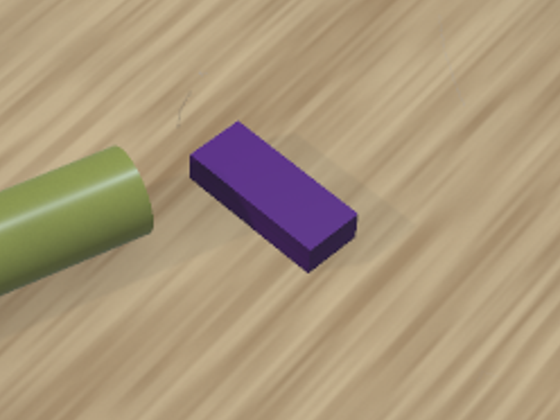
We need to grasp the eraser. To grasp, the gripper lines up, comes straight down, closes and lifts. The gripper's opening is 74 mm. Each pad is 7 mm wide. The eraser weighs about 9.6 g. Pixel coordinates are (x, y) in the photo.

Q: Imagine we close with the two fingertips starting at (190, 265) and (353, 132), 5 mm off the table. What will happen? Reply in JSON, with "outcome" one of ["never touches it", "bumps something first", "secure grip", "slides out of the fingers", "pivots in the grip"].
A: {"outcome": "secure grip"}
